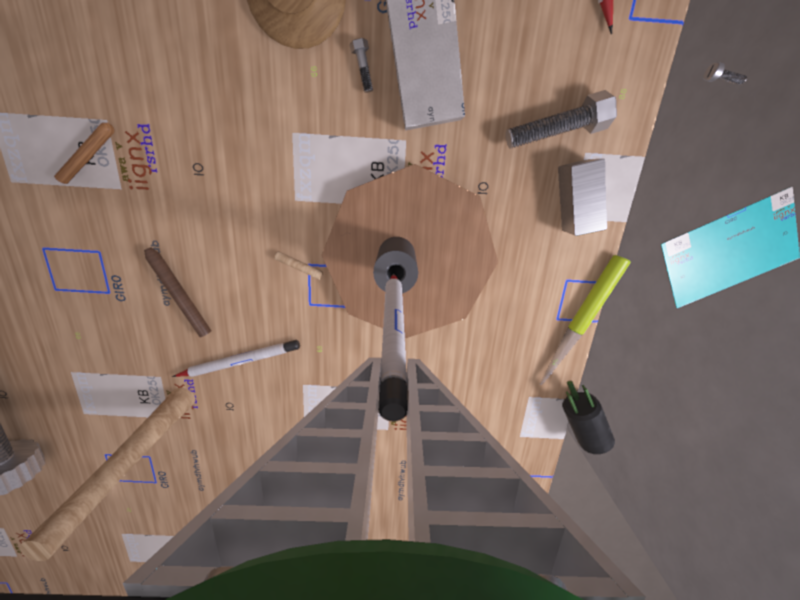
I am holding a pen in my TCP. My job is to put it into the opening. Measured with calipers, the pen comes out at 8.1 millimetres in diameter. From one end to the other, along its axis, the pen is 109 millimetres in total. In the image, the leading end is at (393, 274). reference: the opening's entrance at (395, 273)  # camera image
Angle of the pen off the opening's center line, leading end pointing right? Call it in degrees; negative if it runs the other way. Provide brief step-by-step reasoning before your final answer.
Leading end at (393, 274)
50 mm back along its center line: (393, 314)
If it were straight, that would be at (391, 308)
The difference has a component of 2.6 px right
At about 2.39 px/mm, that's 2.6 / 2.39 = 1.1 mm
Its tail end leans asin(1.1 / 50) = 1° that way, so its leading end points left
=> -1
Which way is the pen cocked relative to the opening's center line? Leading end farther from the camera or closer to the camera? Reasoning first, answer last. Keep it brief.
If it were straight, the pen would be seen about 16° from end-on
It's seen about 19° from end-on
Its tail end leans 19 - 16 = 3° farther from the camera, so its leading end points closer to the camera
=> closer
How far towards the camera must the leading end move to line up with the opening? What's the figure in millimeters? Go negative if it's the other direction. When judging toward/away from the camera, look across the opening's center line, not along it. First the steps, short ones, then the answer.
Leading end at (393, 274), opening at (395, 273)
Gap along the axis ≈ 1.8 mm
Pushed straight in, it lands at (393, 273)
Its miss has a component of 0.8 px farther from the camera
Scale that way ≈ 1.73 px/mm
Offset = 0.8 / 1.73 = 0.5 mm
=> +0.5
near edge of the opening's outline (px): (396, 264)
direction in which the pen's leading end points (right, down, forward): [-0.02, -0.40, 0.92]
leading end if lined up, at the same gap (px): (395, 274)
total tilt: 3°
